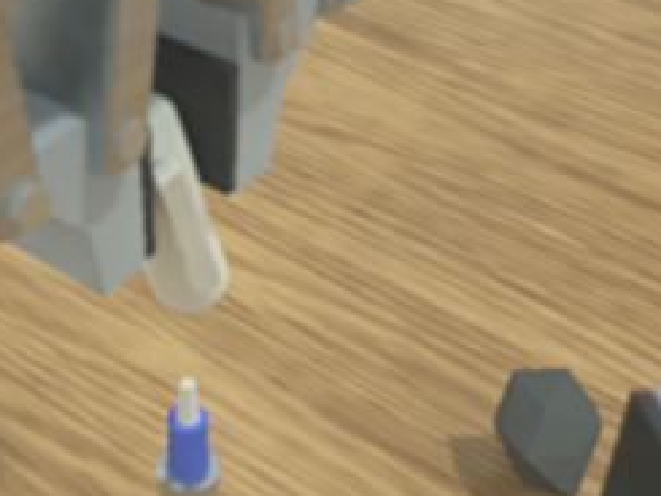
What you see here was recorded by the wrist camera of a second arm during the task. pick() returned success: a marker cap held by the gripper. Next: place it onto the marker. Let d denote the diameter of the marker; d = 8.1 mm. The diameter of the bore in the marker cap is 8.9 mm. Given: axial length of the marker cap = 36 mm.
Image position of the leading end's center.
x=190, y=280
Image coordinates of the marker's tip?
x=187, y=383
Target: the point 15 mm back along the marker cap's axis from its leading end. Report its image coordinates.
x=169, y=226
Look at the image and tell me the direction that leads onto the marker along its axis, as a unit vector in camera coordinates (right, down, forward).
[0.00, 0.66, 0.76]
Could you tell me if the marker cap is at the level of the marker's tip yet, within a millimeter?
No
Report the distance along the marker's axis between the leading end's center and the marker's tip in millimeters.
24.1 mm
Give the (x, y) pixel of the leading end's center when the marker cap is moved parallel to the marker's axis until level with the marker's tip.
x=191, y=388
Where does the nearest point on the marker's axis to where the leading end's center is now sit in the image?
x=186, y=275
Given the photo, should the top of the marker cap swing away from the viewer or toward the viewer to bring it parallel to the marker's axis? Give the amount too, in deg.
19° away
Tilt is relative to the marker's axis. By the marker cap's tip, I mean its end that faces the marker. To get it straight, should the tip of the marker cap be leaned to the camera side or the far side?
Lean it 19° to the camera side.
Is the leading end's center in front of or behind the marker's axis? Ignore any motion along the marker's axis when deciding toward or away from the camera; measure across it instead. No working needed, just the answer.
In front
